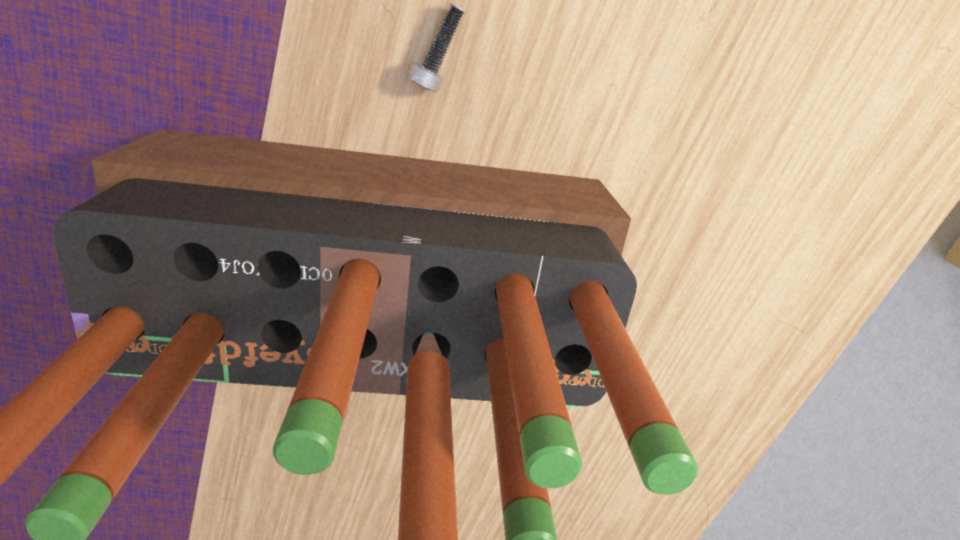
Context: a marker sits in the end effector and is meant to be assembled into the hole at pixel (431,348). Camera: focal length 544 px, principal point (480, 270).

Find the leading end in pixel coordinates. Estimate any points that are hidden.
(428, 327)

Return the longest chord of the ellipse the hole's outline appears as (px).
39 px

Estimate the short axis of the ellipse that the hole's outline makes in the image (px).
32 px

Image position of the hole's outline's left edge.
(412, 347)

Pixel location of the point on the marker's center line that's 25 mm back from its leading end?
(428, 373)

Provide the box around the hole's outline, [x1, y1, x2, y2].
[412, 332, 450, 364]

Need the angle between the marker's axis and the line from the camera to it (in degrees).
33.8°

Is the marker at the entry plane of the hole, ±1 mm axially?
No

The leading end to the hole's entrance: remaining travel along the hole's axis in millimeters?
9.0 mm

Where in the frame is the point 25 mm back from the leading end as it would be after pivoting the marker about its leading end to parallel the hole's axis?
(425, 372)

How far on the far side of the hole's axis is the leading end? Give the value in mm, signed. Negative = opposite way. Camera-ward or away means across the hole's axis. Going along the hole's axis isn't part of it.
-14.8

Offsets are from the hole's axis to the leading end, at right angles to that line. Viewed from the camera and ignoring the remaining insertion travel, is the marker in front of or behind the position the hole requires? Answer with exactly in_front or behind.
in_front

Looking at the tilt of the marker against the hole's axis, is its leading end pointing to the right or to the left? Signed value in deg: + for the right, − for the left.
-2.0

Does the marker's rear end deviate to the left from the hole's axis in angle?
No

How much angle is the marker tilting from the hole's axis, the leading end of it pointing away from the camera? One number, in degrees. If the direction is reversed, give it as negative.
-1.2
